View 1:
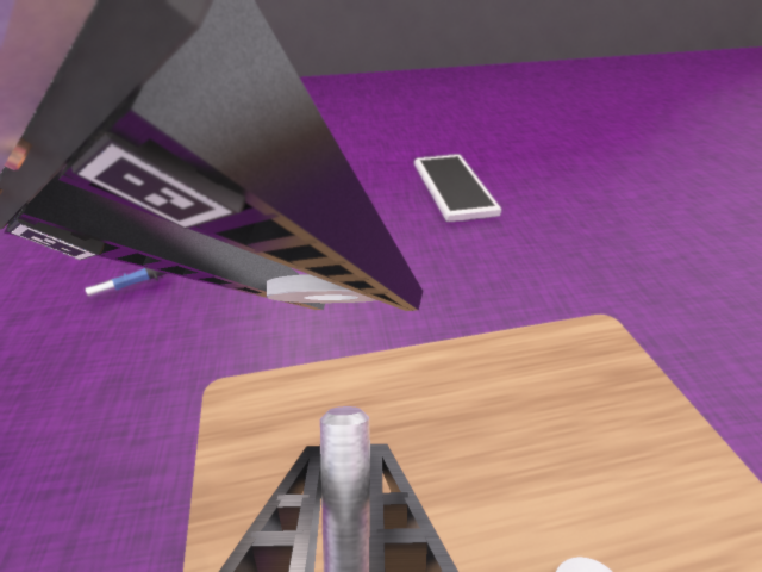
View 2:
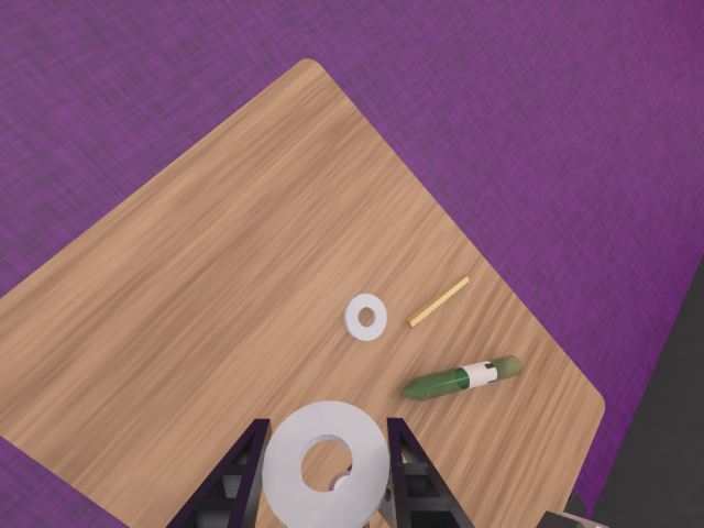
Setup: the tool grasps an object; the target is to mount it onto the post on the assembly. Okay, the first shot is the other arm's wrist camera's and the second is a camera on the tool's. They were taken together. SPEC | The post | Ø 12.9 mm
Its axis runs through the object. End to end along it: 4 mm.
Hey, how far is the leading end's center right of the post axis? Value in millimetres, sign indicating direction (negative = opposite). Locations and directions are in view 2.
-4
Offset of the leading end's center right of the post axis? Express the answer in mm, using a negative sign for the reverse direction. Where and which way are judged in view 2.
-4
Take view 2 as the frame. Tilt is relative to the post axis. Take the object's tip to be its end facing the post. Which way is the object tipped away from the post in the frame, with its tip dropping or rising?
dropping
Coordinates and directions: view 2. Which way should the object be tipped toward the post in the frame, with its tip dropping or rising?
rising
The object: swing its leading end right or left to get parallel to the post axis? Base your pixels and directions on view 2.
left
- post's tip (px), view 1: (344, 410)
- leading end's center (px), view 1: (331, 297)
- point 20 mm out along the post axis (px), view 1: (342, 334)
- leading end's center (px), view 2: (327, 467)
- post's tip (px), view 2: (347, 490)
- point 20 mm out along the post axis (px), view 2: (344, 475)
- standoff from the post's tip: 30 mm
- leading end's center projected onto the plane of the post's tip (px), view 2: (333, 490)
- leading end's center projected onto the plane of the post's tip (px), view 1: (333, 407)
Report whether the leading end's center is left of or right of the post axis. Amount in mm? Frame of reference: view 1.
left, 3 mm
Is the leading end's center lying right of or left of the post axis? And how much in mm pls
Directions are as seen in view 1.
left, 3 mm
